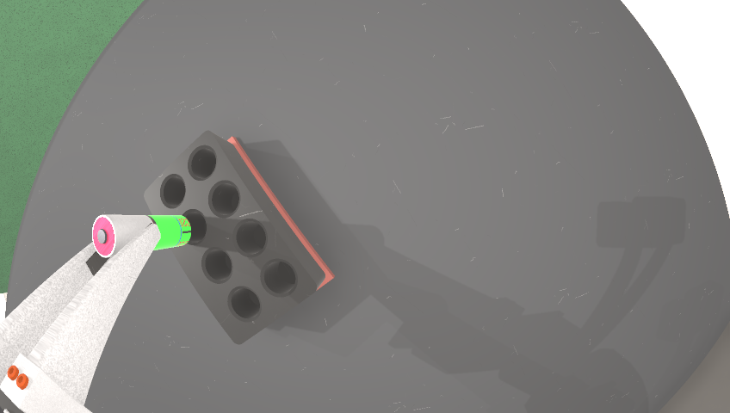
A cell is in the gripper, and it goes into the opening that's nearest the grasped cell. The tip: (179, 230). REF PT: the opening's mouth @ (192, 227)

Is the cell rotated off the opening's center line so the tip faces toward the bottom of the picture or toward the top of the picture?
up
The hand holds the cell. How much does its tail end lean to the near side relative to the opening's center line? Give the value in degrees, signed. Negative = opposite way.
-1
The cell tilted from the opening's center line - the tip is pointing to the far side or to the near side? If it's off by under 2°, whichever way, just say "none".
none
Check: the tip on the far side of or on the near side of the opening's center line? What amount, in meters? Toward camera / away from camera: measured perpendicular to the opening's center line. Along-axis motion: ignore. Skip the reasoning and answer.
0.0057 m to the far side
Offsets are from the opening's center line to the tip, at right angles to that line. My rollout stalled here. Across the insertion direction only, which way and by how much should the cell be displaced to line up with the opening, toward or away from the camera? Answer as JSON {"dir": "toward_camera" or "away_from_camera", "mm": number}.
{"dir": "toward_camera", "mm": 5.7}
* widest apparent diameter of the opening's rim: 31 px
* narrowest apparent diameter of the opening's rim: 24 px
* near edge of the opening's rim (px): (205, 226)
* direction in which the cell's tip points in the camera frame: [0.02, 0.04, 1.00]
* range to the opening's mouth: 22.0 cm
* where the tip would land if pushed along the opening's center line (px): (186, 230)
